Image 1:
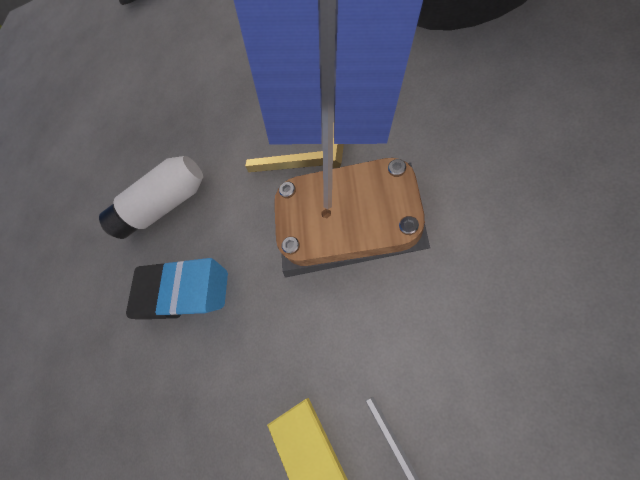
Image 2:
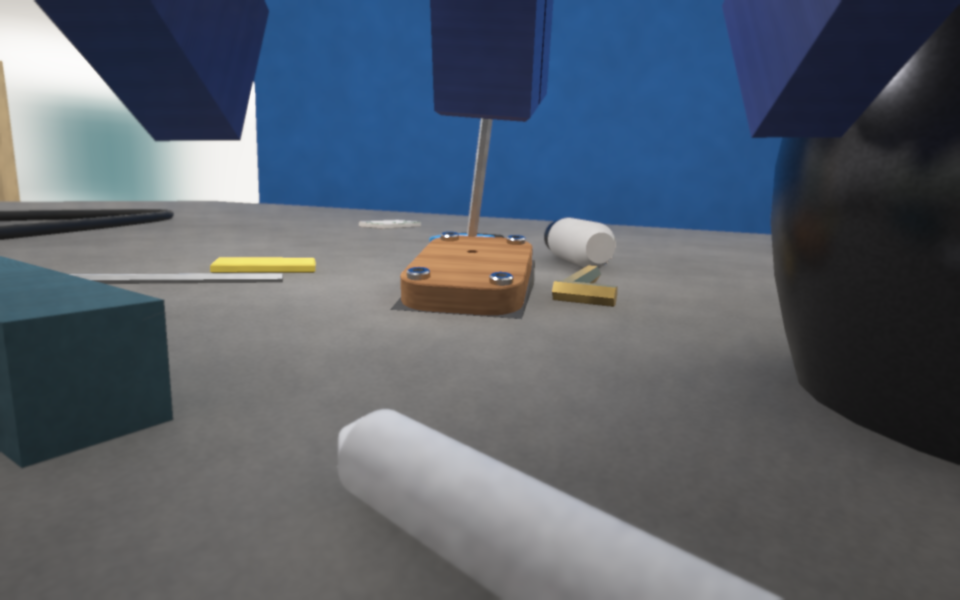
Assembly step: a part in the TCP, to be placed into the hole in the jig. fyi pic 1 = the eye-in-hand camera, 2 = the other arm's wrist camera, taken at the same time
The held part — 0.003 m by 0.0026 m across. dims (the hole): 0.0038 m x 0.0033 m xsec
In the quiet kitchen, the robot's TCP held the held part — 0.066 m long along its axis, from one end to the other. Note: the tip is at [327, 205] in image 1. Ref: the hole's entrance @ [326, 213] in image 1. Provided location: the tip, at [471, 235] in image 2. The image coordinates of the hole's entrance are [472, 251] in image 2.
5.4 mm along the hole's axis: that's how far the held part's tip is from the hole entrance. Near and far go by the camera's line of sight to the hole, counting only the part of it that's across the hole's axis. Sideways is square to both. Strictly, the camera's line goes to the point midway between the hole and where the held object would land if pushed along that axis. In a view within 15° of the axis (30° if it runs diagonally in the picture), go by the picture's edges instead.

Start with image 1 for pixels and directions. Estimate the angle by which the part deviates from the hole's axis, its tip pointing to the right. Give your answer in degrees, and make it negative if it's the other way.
-15
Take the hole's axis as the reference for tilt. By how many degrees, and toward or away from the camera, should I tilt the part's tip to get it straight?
4 degrees, away from the camera.
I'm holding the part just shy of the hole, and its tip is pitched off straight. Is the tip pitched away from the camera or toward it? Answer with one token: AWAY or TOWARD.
TOWARD
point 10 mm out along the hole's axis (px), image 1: [319, 200]
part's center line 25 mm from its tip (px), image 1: [327, 149]
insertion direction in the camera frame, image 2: [-0.01, 0.93, 0.36]
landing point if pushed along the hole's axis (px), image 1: [331, 212]
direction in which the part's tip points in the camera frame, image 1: [0.02, 0.49, 0.87]
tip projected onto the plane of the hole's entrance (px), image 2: [471, 253]
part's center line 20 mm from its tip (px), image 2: [480, 169]
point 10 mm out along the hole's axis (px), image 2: [472, 218]
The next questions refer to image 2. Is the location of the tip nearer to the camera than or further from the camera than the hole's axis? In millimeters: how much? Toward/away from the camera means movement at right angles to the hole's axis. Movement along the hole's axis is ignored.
1.7 mm nearer
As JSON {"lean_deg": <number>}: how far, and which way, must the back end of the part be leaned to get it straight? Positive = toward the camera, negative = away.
{"lean_deg": -14}
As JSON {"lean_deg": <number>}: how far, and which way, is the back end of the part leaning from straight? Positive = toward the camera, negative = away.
{"lean_deg": 14}
